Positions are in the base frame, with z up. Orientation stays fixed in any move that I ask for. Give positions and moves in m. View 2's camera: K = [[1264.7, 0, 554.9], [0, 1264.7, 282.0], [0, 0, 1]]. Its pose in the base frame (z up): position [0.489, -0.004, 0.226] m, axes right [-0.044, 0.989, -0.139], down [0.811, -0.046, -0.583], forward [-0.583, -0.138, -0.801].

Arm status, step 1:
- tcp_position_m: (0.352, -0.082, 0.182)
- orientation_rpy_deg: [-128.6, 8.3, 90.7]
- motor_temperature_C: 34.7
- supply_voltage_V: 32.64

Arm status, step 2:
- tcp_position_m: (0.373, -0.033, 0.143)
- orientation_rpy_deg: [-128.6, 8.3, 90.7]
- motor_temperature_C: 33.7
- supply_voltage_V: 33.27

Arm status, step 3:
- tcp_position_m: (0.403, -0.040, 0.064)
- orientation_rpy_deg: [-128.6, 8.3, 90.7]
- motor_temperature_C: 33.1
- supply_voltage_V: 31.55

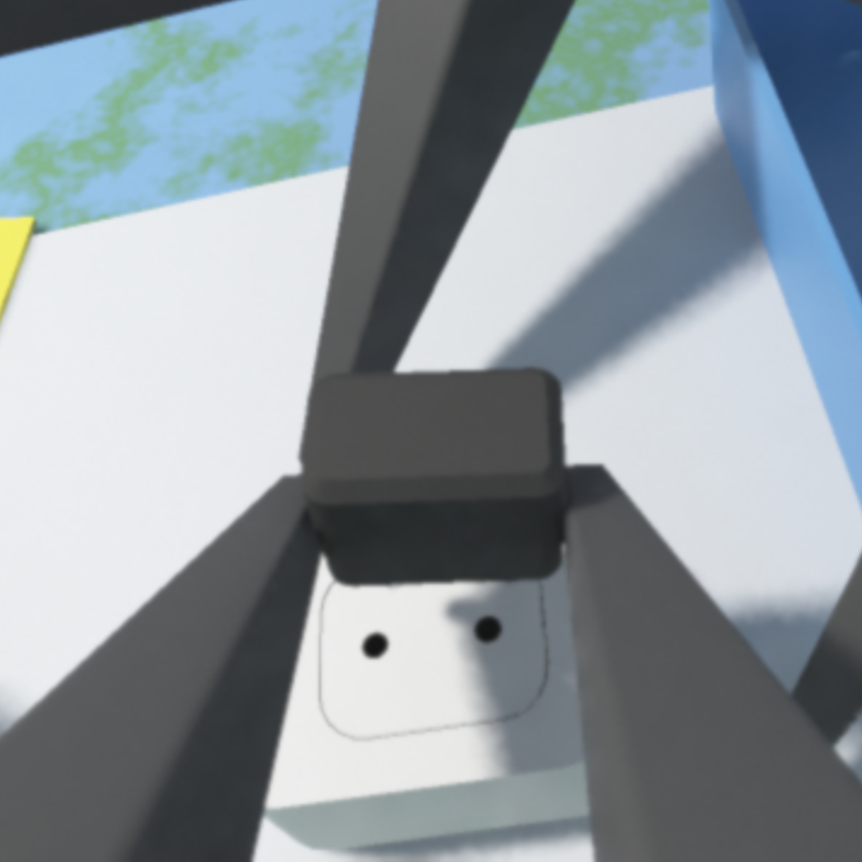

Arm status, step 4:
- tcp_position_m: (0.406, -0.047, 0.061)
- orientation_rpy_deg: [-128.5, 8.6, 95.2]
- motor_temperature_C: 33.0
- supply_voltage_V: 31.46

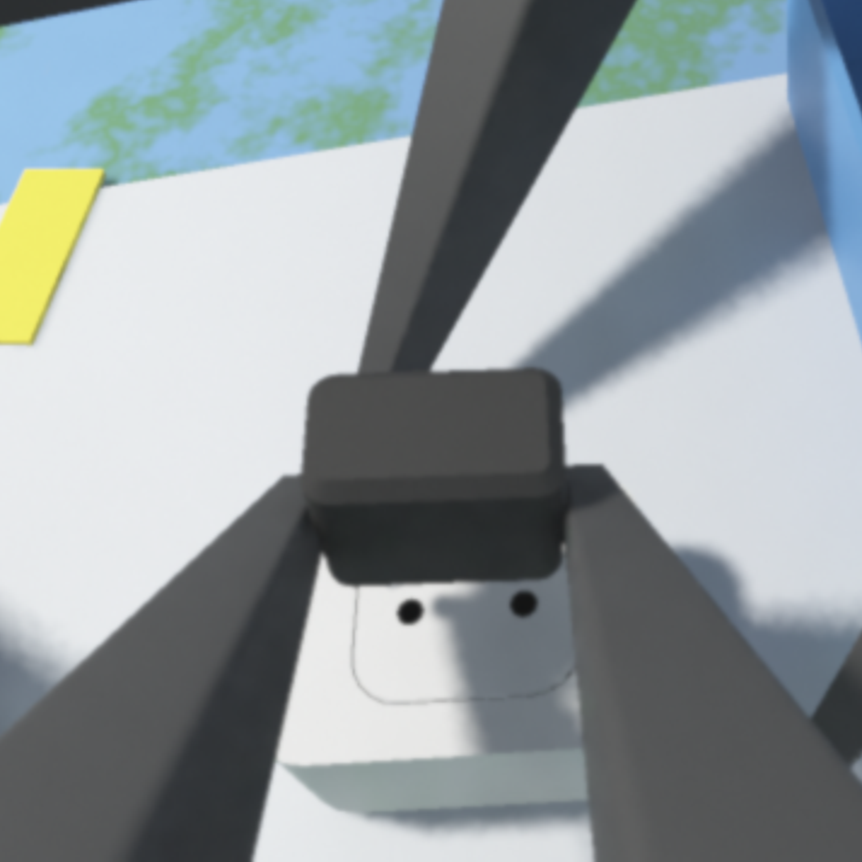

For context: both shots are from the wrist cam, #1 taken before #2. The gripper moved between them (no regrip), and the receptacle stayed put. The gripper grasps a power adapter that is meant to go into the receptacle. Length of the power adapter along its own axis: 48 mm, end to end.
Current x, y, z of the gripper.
(0.406, -0.047, 0.061)
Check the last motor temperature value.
33.0 C
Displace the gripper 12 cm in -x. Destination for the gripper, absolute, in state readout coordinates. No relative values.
(0.286, -0.047, 0.061)
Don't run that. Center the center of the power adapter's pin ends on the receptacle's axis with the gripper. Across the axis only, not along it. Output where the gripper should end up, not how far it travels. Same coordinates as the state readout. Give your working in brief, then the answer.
Now at (0.406, -0.047, 0.061)
Move by (0.002, 0.001, 0.000)
x: 0.406 + 0.002 = 0.408
y: -0.047 + 0.001 = -0.046
z: 0.061 + 0.000 = 0.061
Answer: (0.408, -0.046, 0.061)
